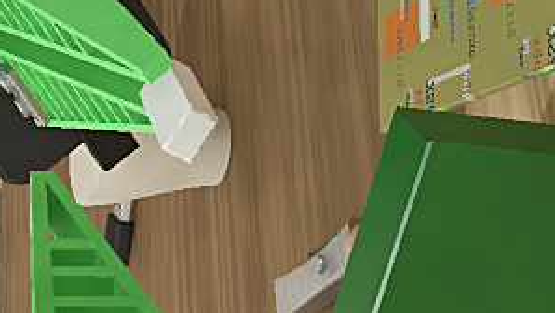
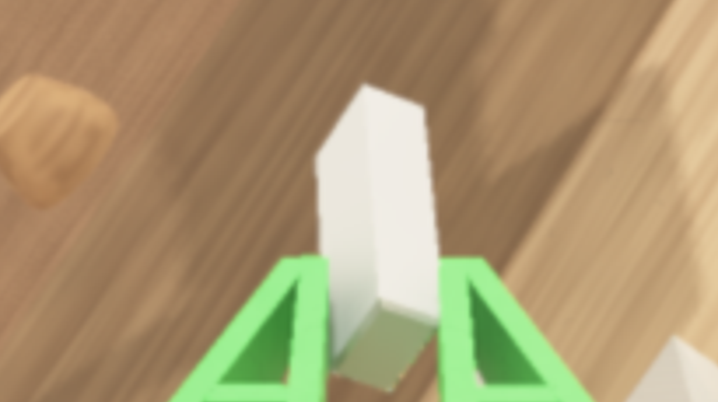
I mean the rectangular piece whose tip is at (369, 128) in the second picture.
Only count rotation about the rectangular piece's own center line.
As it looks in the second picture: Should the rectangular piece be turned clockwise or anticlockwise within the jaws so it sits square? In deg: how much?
Anticlockwise, 27.7°
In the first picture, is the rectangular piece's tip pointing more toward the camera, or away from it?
Toward
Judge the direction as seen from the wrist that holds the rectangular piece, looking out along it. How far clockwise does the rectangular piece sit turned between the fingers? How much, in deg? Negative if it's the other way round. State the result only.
27.7
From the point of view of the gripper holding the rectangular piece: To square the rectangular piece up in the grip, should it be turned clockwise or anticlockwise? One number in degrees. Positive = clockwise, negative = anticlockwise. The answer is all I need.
-27.7
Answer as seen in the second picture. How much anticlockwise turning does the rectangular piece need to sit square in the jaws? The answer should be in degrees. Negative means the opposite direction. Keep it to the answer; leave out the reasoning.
27.7
